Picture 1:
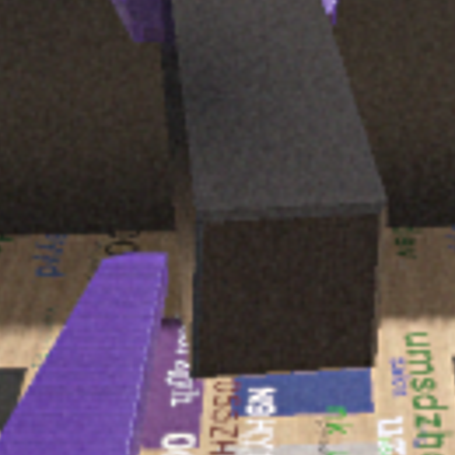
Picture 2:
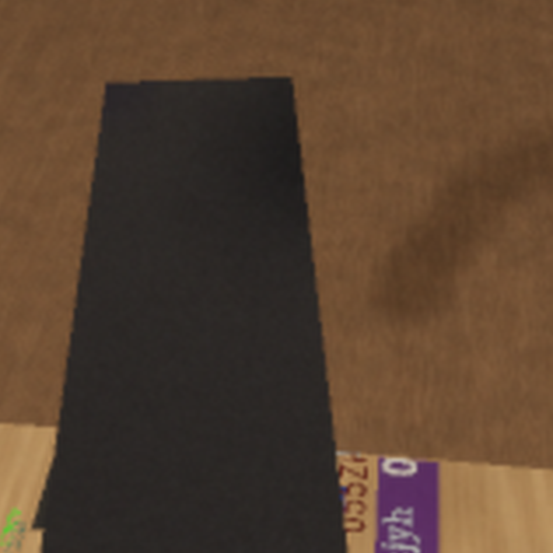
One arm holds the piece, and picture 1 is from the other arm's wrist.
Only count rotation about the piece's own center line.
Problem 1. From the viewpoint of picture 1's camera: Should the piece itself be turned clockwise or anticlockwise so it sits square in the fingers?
Anticlockwise

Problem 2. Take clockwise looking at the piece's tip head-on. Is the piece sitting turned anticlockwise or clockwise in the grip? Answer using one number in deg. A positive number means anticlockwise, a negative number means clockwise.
-2

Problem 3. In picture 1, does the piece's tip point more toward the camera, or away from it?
Toward

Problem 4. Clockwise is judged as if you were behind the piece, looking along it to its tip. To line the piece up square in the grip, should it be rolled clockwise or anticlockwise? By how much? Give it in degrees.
2 degrees clockwise
